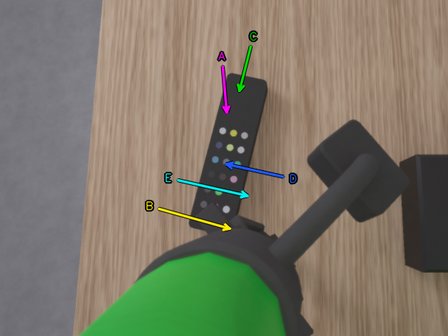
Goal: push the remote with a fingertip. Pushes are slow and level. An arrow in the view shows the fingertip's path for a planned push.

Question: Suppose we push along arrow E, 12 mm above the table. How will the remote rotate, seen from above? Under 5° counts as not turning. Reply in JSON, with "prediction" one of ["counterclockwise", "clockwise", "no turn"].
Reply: {"prediction": "counterclockwise"}
